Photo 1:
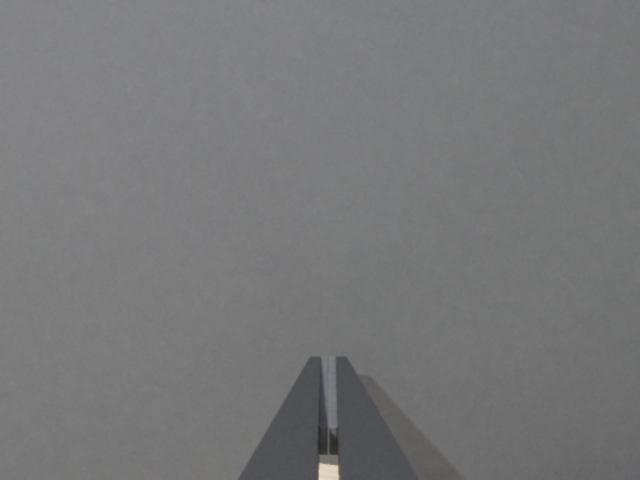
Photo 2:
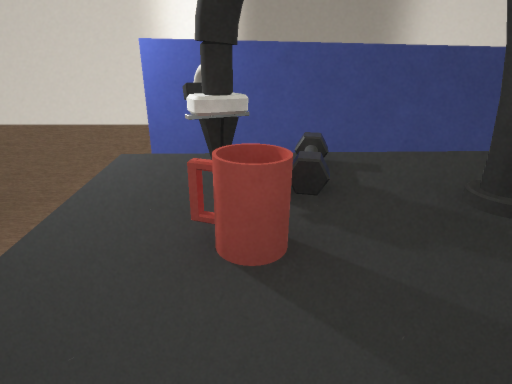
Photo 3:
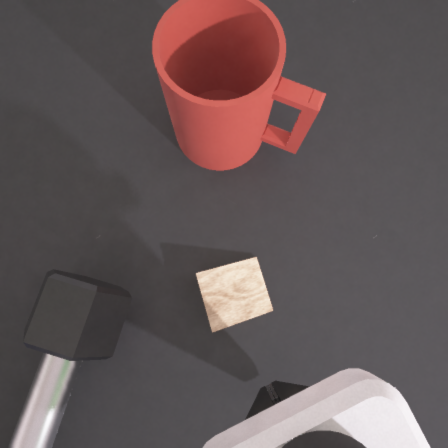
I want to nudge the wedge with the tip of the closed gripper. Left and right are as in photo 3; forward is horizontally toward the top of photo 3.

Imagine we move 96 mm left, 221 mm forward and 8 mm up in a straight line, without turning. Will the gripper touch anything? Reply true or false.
true
